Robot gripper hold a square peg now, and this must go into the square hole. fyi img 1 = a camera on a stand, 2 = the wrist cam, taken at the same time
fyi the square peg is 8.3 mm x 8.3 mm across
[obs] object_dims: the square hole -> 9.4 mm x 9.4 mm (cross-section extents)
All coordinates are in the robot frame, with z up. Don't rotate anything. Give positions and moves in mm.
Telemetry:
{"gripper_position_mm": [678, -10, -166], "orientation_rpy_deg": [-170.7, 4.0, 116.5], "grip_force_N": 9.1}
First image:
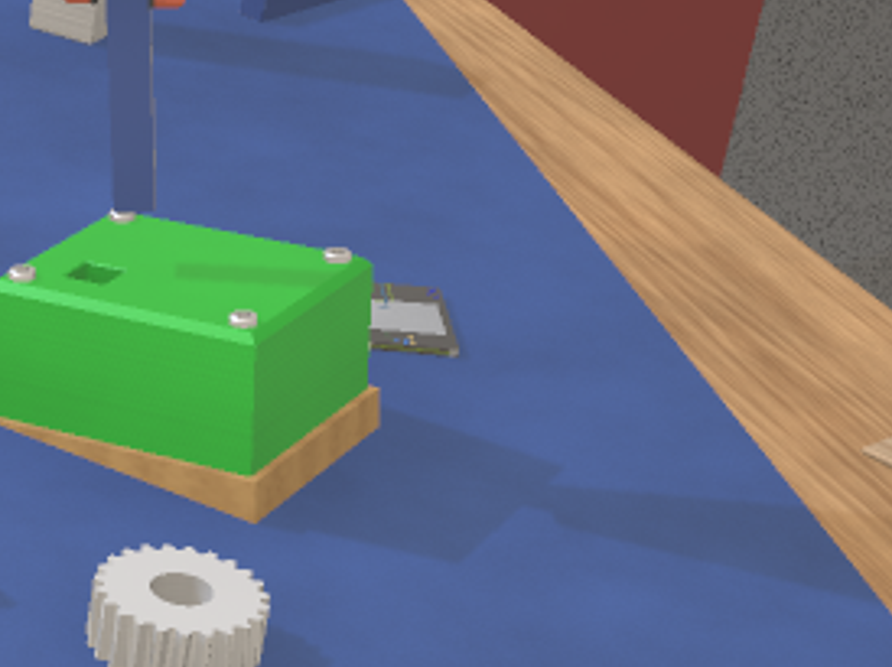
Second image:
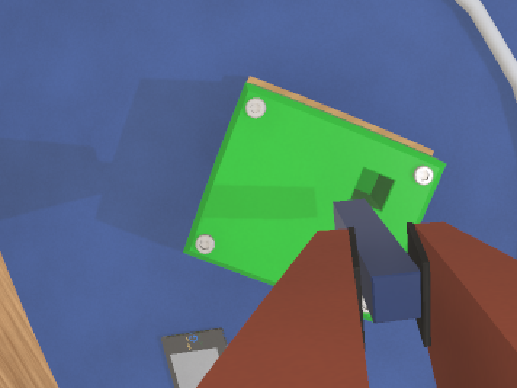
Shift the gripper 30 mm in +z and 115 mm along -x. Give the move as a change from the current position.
[-115, 0, 30]
